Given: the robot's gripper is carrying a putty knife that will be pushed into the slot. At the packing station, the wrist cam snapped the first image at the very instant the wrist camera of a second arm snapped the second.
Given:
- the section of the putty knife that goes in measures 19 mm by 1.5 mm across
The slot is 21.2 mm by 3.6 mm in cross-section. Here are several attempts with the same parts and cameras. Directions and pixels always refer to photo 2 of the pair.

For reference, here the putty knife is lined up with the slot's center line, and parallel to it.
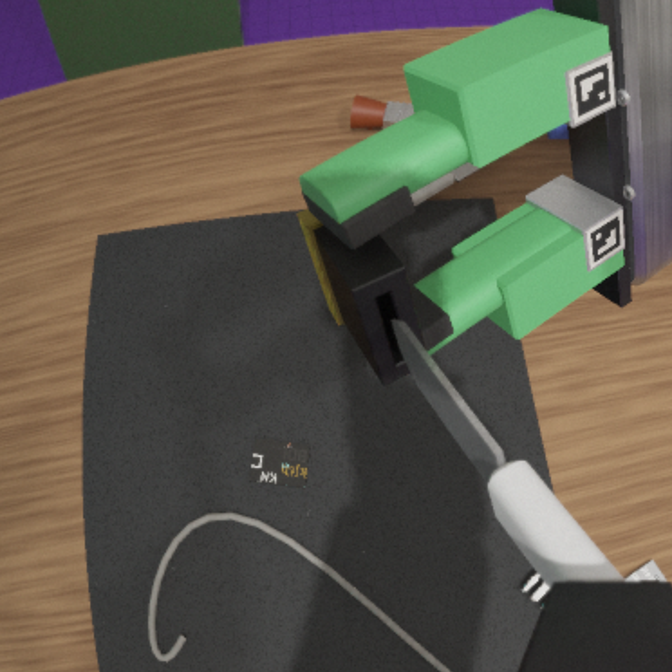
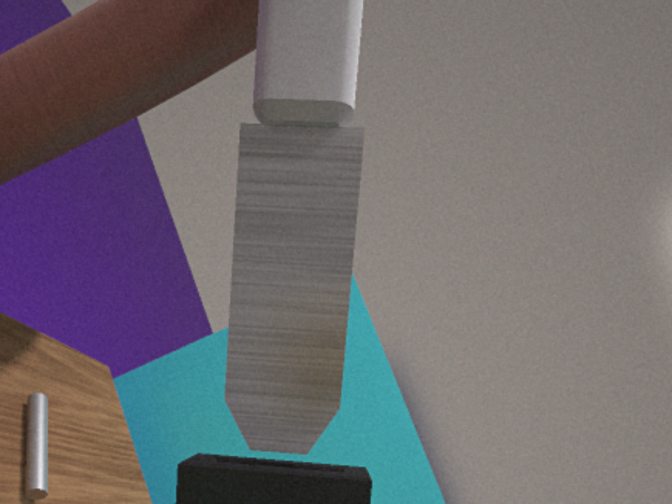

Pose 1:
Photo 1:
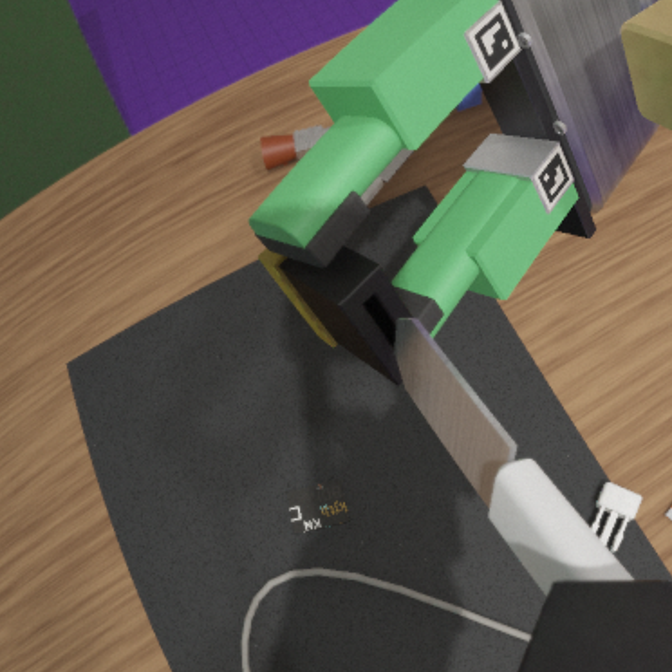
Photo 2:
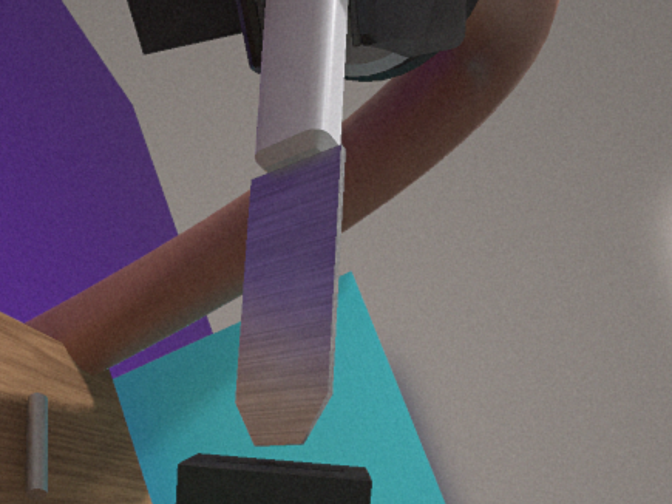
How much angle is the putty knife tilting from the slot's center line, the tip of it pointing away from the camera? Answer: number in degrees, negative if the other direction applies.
-15
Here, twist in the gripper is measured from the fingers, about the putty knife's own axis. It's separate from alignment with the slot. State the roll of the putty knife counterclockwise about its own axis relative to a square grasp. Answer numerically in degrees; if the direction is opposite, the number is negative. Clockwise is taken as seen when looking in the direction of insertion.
-18
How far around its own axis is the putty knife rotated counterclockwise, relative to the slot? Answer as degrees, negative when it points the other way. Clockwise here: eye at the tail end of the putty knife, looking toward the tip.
-31

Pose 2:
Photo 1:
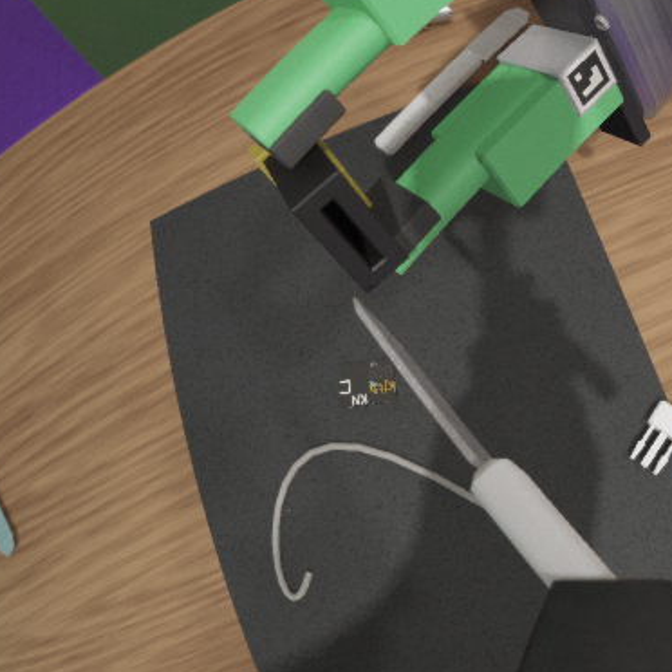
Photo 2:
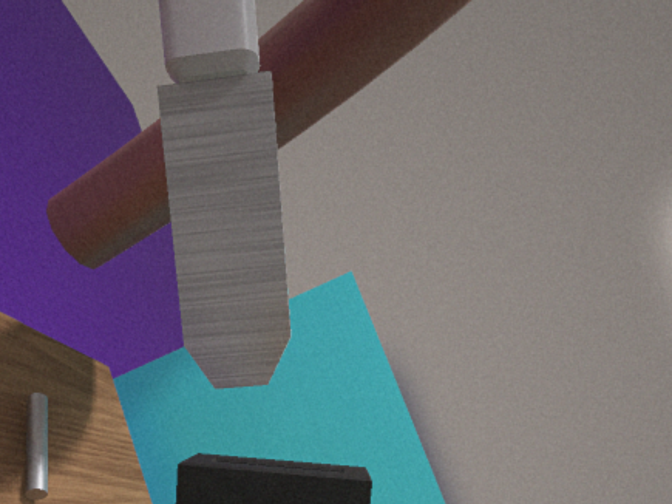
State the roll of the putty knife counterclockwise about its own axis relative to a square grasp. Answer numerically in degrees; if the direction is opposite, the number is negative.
21
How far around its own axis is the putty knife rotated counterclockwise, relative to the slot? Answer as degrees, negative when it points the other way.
0
